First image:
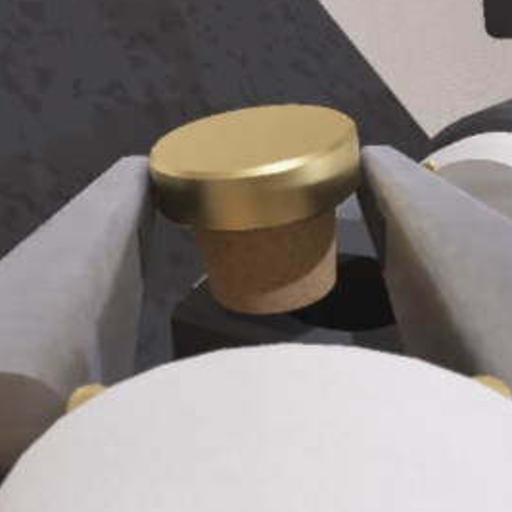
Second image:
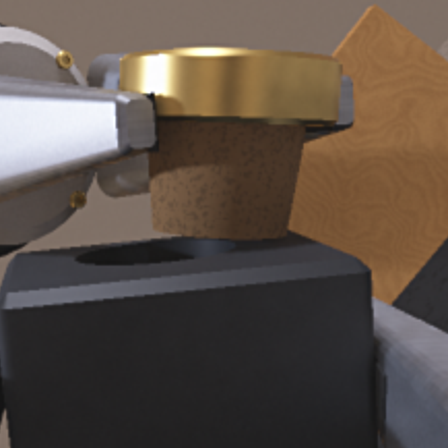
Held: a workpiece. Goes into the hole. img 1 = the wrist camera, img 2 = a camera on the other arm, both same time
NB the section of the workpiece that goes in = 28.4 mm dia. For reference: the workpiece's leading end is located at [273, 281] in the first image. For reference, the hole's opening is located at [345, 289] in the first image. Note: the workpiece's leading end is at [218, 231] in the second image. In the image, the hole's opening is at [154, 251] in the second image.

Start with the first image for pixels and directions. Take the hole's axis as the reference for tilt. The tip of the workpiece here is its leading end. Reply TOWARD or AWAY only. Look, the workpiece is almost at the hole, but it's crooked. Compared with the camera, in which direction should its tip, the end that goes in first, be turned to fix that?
AWAY

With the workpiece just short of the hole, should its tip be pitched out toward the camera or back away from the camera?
Back away from the camera

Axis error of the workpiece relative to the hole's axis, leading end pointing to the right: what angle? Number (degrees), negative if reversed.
7
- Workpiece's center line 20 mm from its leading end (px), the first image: [258, 190]
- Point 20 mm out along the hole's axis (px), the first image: [345, 198]
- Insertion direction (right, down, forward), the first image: [0.07, 0.93, 0.36]
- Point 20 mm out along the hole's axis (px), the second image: [145, 139]
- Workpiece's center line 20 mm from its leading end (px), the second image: [225, 122]
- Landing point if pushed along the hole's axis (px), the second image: [219, 240]
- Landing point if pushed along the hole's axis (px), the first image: [273, 289]
